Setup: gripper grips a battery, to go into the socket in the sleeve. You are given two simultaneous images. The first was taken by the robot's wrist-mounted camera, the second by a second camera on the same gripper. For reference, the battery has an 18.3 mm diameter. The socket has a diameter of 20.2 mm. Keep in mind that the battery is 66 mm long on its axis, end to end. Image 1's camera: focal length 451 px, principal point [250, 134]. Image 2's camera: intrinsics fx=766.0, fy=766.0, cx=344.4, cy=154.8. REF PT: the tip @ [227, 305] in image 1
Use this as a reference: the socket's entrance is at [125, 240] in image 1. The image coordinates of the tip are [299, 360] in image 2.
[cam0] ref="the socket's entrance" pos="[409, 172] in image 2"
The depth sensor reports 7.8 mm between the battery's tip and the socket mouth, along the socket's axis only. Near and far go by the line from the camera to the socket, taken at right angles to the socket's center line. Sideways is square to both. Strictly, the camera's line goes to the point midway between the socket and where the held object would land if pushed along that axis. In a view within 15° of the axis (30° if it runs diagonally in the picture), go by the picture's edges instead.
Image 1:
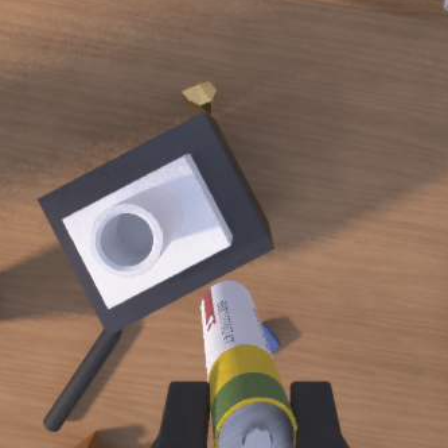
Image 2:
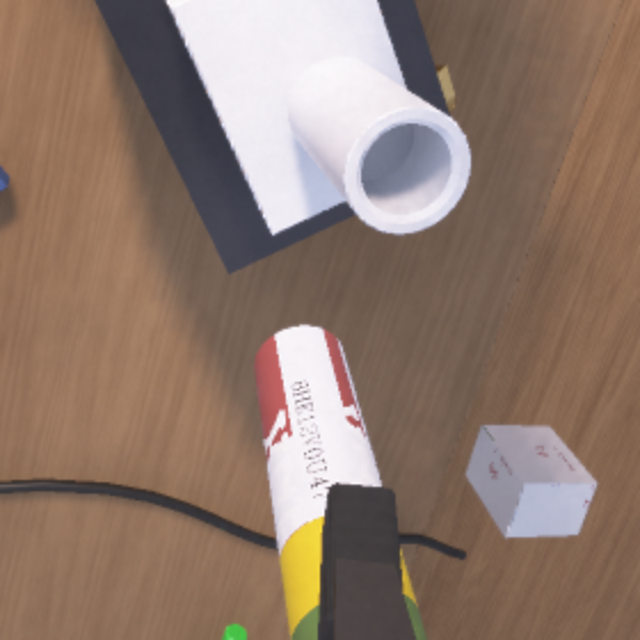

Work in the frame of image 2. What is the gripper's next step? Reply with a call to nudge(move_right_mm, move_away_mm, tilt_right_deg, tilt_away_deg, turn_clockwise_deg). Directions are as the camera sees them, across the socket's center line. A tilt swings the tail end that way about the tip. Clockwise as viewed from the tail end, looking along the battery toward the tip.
nudge(40.3, -17.0, 9, -4, 0)
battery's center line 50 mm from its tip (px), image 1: [246, 394]
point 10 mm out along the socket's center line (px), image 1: [118, 247]
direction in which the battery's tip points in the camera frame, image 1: [-0.15, -0.07, 0.99]
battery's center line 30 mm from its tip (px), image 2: [324, 481]
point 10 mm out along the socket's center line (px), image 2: [428, 189]
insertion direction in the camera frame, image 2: [-0.29, -0.31, 0.91]
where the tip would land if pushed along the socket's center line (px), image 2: [290, 340]
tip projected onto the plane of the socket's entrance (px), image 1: [228, 297]
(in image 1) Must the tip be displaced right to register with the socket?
no
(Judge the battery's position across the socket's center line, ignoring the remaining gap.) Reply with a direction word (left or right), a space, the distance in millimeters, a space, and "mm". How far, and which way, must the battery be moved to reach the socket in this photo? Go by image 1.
left 43.8 mm
